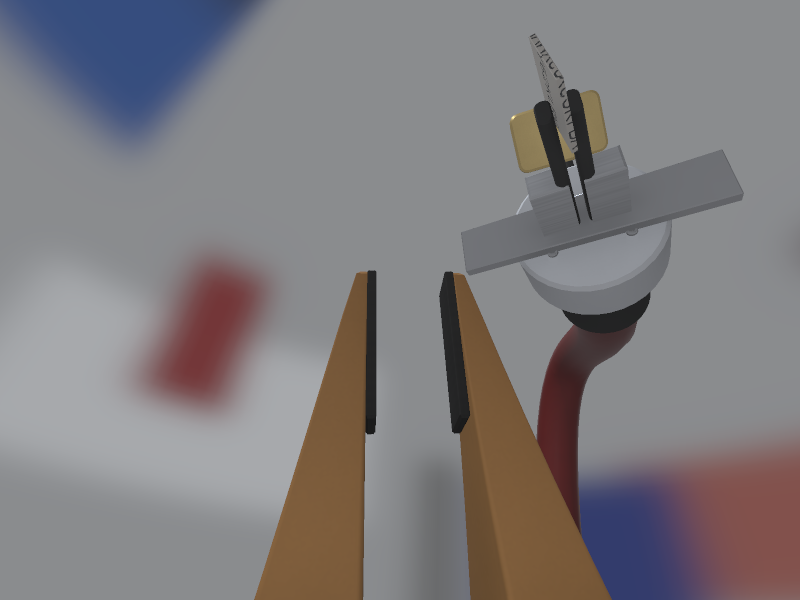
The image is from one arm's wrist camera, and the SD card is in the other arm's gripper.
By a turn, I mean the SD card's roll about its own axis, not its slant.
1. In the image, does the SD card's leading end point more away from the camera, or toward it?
toward
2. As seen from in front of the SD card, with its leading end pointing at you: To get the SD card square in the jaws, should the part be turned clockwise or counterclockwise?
clockwise
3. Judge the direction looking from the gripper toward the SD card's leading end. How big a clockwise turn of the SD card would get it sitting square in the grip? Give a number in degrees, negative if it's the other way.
-9
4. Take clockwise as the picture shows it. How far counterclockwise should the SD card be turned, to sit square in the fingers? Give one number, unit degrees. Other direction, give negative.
-9
